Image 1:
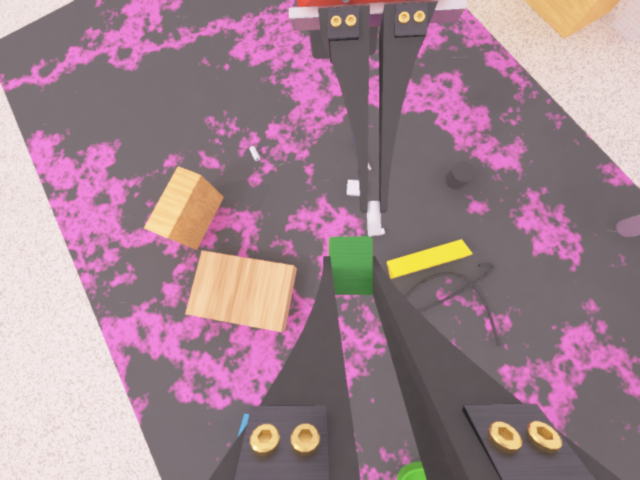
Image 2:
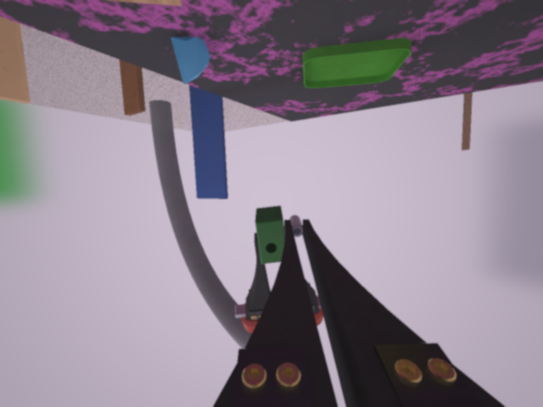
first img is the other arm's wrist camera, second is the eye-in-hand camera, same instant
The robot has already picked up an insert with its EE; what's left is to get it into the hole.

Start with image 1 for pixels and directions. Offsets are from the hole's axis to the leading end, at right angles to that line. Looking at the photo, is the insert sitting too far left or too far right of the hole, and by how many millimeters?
Too far right, 15.2 mm

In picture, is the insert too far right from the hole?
Yes

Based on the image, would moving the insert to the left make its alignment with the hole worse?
No

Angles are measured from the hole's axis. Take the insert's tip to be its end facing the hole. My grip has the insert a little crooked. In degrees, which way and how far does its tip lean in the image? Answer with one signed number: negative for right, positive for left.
-2°

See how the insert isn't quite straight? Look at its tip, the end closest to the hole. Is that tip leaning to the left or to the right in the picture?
Right

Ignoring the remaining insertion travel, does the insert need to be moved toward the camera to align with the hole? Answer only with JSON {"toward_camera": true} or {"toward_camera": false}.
{"toward_camera": true}
